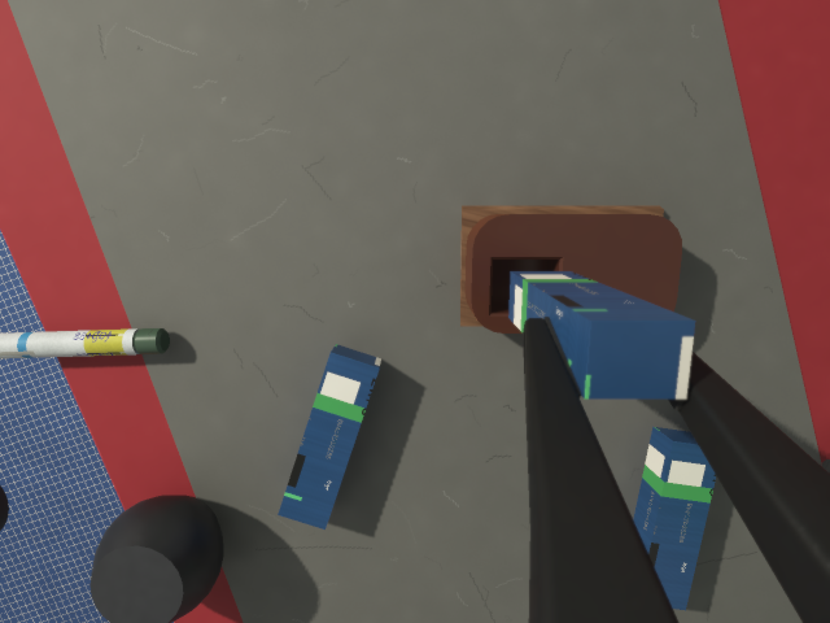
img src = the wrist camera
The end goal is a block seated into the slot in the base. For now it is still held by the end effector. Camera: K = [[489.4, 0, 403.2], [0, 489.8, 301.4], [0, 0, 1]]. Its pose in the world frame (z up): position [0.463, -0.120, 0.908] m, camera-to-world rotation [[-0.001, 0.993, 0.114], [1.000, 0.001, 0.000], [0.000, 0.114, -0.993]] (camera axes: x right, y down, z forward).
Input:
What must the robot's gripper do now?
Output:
It's lined up and straight, so slide it straight in.
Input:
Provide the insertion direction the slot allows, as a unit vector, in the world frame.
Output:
[-0.07, 0.00, -1.00]
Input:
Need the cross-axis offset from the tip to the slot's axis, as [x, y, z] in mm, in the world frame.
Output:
[0.3, -0.1, 0.0]
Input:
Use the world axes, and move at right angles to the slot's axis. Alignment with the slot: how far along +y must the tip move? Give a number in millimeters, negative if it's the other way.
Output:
-0.1
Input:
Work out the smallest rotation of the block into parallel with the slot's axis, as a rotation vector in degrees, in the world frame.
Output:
[0, 0, 0]
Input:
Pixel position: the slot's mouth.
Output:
(525, 287)
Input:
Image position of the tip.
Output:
(539, 294)
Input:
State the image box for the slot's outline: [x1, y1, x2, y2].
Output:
[491, 259, 560, 313]
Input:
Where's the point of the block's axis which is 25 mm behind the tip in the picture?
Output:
(568, 314)
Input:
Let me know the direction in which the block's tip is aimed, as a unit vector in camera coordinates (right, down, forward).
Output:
[0.00, -0.19, 0.98]
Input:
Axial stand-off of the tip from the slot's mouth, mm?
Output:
15.7 mm
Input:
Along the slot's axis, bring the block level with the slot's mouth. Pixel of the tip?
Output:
(525, 286)
